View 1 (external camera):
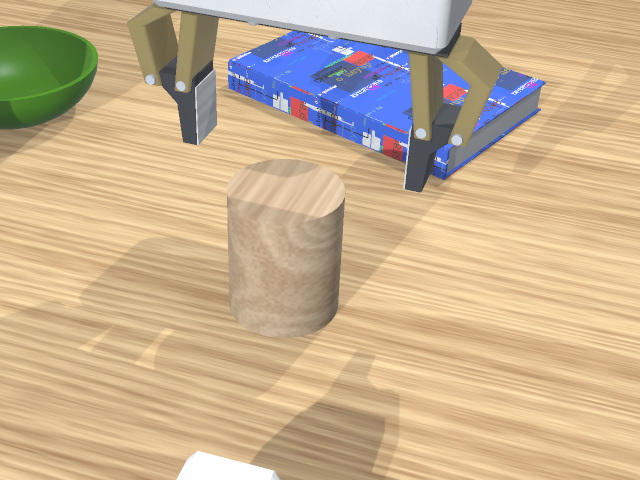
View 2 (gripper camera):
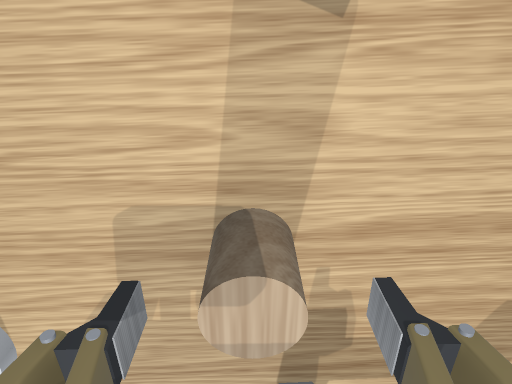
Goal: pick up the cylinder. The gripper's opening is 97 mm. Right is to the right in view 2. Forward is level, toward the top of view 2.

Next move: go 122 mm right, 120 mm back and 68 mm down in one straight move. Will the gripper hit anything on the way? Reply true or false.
true
